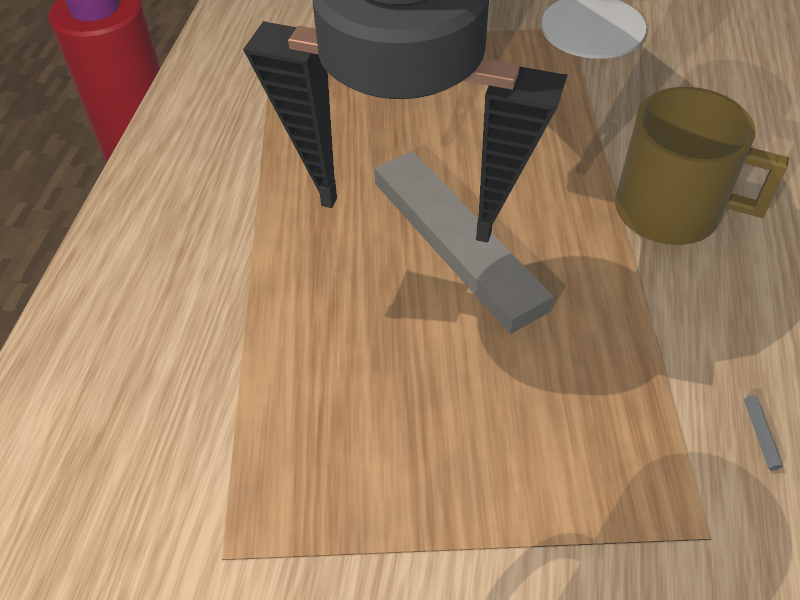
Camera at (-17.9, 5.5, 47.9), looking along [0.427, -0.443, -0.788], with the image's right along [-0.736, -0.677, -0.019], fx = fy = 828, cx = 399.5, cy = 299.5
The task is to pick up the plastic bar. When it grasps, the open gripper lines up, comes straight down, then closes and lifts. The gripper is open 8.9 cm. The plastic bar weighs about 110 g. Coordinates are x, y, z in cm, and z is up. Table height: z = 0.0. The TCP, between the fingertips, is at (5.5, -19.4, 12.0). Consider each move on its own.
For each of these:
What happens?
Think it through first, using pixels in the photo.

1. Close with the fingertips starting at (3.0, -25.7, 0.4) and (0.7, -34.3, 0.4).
Open fingertips: (491, 298) and (585, 248)
Their height above the table: 0.4 cm
Way in: a finger hits the plastic bar at (495, 290).
Answer: A finger hits the plastic bar on the way in.

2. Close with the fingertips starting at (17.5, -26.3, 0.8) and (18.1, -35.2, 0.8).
Open fingertips: (354, 195) and (422, 136)
Their height above the table: 0.8 cm
Way in: clear.
The fingers overlap it by 1.0 cm from their tips.
They meet a corner or a slope.
That's too steep for friction to hold.
Answer: It slips out as the fingers close.

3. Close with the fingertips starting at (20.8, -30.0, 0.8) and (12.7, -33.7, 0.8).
Open fingertips: (357, 153) and (459, 175)
Their height above the table: 0.8 cm
Way in: clear.
The fingers overlap it by 1.0 cm from their tips.
They only catch its edge, so the first finger pushes it aside.
Answer: A finger catches its edge, and pushes it aside.

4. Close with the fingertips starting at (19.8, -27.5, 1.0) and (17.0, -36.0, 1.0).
Open fingertips: (344, 173) and (438, 136)
Their height above the table: 1.0 cm
Way in: clear.
Between the pads: nothing. They close 0.9 cm to the side of it.
Answer: The fingers miss it, and close on air.

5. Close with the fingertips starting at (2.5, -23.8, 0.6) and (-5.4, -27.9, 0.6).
Open fingertips: (479, 315) and (605, 341)
Their height above the table: 0.6 cm
Way in: clear.
The fingers overlap it by 1.2 cm from their tips.
They only catch its edge, so the first finger pushes it aside.
Answer: A finger catches its edge, and pushes it aside.

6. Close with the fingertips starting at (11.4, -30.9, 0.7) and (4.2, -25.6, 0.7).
Open fingertips: (450, 201) and (477, 287)
Their height above the table: 0.7 cm
Way in: a finger hits the plastic bar at (483, 277).
Answer: A finger hits the plastic bar on the way in.
